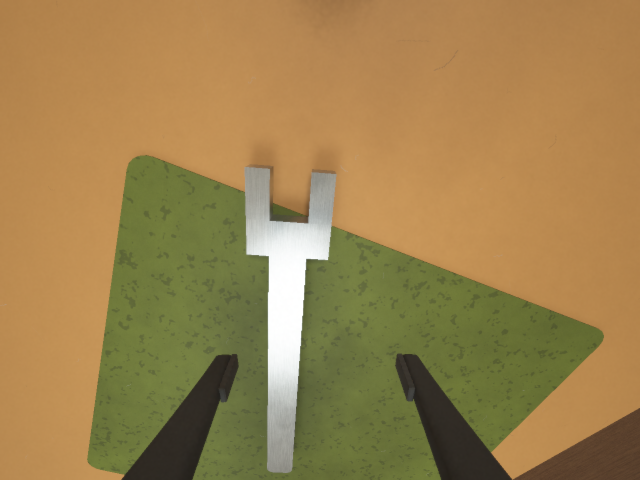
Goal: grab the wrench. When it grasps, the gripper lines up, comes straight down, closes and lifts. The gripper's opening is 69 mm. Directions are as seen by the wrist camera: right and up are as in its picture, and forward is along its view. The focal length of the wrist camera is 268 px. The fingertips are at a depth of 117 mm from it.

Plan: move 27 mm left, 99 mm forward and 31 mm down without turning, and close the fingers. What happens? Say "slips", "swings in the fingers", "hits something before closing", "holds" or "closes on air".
holds

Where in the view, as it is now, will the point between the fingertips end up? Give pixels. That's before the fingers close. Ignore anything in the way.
[284, 342]

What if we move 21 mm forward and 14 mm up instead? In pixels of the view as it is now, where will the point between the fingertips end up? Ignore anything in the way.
[317, 314]

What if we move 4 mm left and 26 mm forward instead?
[310, 337]

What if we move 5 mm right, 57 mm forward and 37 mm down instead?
[325, 376]

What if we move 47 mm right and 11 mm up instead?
[425, 333]
